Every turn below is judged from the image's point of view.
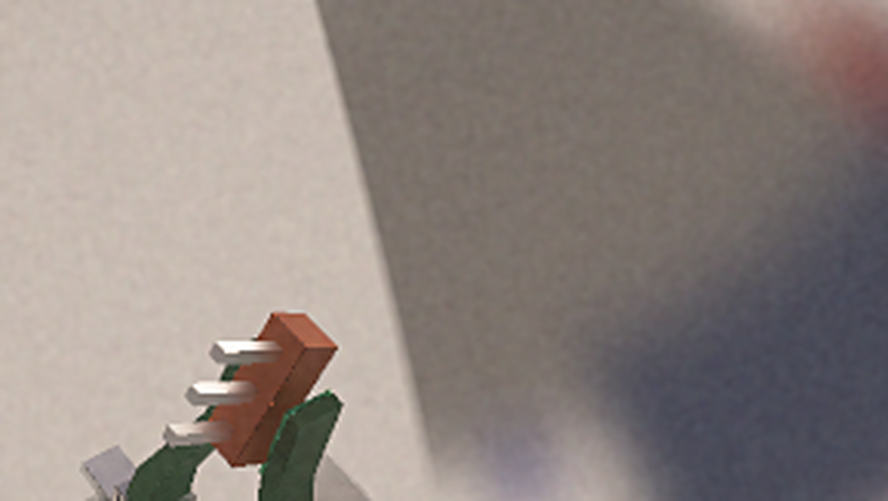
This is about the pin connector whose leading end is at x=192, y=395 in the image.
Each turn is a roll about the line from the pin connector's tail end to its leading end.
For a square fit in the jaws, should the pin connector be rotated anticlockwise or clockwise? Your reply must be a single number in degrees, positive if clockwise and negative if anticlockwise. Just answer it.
7
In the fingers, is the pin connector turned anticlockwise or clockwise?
anticlockwise
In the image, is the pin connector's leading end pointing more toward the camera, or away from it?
toward
